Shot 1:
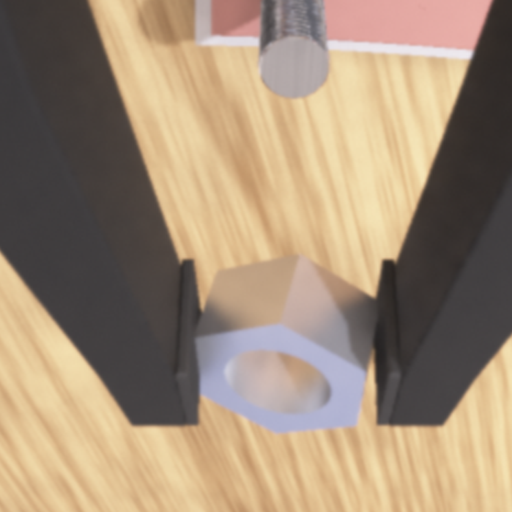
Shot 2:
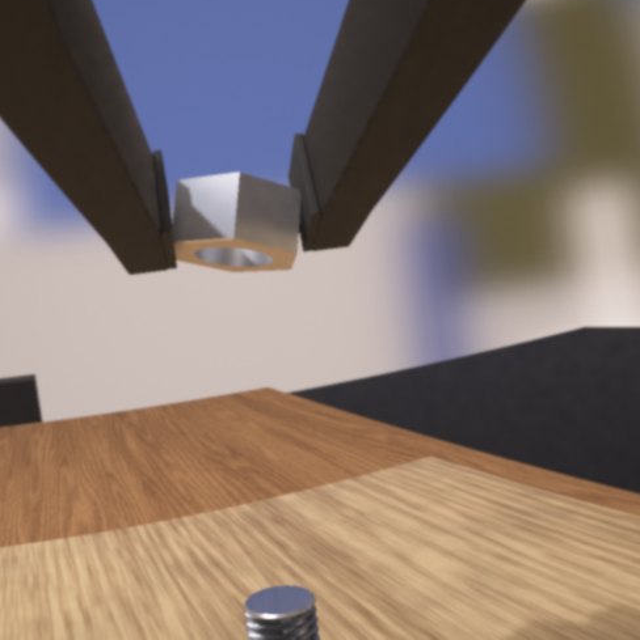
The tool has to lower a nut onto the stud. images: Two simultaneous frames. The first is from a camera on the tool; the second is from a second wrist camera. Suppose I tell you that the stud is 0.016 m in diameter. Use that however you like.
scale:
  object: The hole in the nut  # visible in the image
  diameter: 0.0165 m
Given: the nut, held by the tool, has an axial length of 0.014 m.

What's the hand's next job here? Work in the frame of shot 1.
Tilt the nut's rear end 13° right and 11° to the near side, pivoting on its leading end. Move the nut 5.6 mm to the near side. Then guide it straight on.
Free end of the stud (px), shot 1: (294, 69)
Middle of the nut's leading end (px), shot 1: (296, 313)
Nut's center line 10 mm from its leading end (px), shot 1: (283, 364)
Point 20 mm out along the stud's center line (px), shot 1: (295, 113)
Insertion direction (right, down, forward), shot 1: [0.00, -0.73, 0.69]
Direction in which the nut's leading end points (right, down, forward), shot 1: [0.22, -0.82, 0.53]
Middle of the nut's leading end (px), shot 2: (233, 257)
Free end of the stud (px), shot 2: (279, 599)
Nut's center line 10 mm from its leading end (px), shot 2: (237, 212)
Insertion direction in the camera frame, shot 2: [0.13, 0.99, -0.06]
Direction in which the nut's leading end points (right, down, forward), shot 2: [-0.08, 0.96, -0.25]
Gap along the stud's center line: 74.9 mm
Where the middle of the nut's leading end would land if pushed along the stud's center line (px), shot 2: (277, 588)
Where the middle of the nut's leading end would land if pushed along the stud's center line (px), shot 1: (292, 91)
